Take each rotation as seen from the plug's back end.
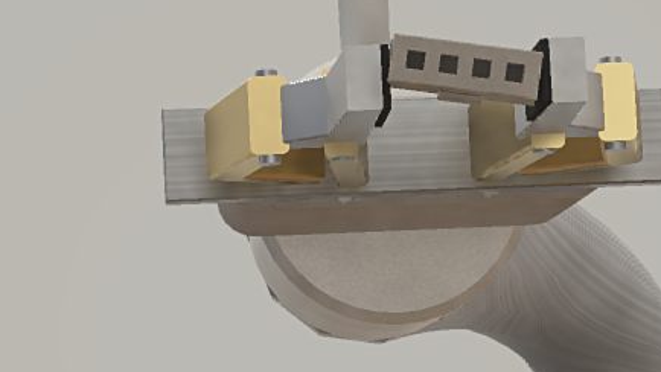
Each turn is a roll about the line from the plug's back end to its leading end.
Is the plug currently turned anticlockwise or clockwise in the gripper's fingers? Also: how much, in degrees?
9.9 degrees anticlockwise
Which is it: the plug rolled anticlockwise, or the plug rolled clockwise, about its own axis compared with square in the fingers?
Anticlockwise
